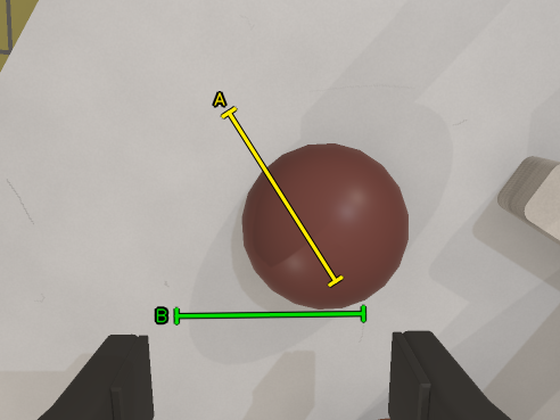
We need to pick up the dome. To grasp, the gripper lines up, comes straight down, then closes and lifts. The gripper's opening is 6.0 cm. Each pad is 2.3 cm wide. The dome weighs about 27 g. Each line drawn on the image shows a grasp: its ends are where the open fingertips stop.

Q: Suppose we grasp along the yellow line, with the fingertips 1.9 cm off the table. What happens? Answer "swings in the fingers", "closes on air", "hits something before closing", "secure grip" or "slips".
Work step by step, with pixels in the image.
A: Open fingertips: (228, 112) and (335, 281)
Way in: a finger hits the dome at (353, 283).
Answer: hits something before closing
